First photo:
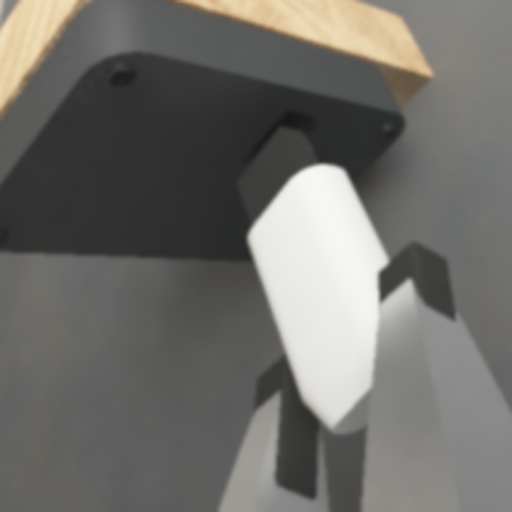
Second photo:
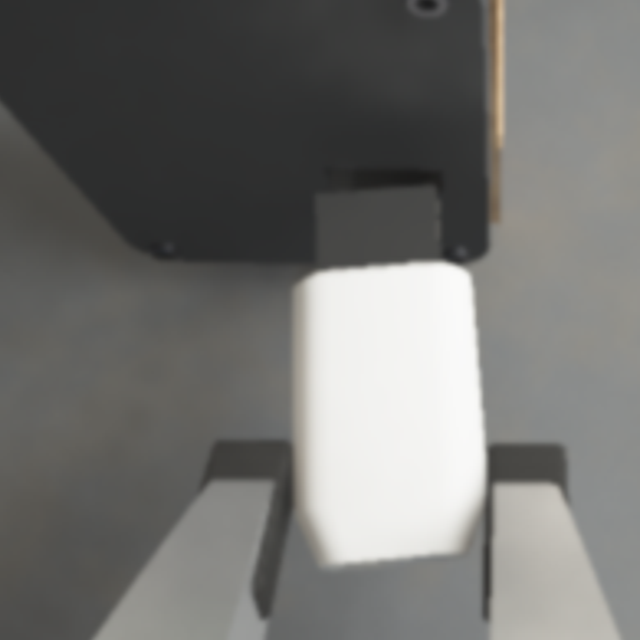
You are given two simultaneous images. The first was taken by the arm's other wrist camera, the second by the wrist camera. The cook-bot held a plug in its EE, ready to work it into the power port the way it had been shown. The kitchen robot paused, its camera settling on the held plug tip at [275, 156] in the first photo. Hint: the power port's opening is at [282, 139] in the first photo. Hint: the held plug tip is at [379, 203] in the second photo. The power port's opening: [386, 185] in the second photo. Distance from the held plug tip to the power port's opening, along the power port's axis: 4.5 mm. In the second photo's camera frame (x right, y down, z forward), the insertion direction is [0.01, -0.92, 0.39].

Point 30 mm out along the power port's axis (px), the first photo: [330, 283]
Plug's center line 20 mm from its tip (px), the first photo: [313, 246]
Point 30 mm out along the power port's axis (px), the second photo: [371, 396]
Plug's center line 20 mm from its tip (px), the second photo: [385, 346]
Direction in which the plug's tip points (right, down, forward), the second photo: [-0.10, -0.92, 0.38]
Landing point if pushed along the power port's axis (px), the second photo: [382, 173]
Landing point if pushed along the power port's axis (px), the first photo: [269, 137]
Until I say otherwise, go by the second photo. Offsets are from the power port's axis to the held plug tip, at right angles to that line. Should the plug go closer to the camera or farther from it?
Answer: Farther
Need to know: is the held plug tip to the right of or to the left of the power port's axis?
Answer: Left
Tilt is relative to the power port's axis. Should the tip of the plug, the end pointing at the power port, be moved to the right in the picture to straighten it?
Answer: Yes
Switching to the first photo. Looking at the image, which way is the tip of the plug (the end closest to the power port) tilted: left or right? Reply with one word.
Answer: left
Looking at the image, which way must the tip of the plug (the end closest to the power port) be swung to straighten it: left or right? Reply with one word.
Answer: right
